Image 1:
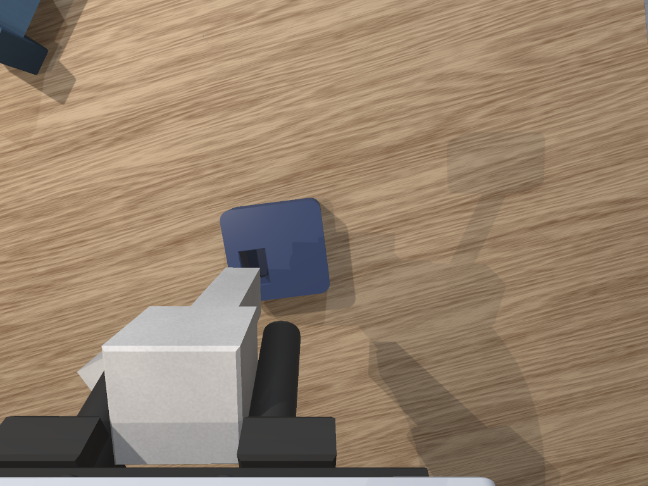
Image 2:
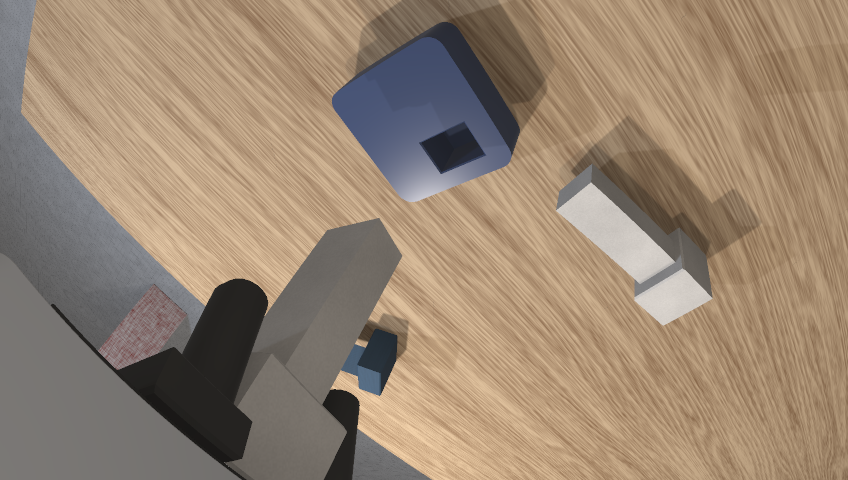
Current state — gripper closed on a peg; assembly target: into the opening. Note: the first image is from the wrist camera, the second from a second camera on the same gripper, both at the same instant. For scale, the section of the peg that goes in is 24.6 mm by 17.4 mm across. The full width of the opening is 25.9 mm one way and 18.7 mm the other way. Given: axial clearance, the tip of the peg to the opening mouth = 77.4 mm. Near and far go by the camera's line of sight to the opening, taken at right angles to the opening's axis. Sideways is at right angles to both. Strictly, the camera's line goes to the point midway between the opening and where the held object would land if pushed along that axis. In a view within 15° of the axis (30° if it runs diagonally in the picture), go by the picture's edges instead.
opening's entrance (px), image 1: [254, 267]
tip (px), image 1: [243, 290]
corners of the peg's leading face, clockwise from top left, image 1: [225, 267], [260, 267], [260, 313], [227, 313]
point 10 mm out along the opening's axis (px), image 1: [252, 271]
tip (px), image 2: [364, 242]
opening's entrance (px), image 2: [452, 148]
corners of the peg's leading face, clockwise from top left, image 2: [327, 230], [379, 217], [402, 256], [350, 264]
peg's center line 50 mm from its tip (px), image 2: [297, 348]
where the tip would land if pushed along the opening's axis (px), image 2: [429, 140]
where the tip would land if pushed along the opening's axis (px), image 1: [265, 255]
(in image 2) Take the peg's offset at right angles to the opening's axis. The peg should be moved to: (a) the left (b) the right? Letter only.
b
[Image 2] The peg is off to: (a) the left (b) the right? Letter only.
a
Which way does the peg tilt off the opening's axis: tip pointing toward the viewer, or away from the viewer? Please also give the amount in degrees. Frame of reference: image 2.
0°
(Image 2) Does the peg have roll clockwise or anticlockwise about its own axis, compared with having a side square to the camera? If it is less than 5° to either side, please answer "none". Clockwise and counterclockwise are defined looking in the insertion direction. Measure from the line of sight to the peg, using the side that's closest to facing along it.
clockwise
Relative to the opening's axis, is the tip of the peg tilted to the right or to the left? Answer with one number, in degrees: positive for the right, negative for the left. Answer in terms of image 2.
1
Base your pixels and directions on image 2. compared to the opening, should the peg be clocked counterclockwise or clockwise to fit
counterclockwise
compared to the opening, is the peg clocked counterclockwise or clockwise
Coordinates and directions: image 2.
clockwise
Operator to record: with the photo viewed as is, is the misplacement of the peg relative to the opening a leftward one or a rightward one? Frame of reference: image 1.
Rightward
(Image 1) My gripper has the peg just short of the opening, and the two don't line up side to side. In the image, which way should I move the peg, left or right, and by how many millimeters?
Left, 7.8 mm
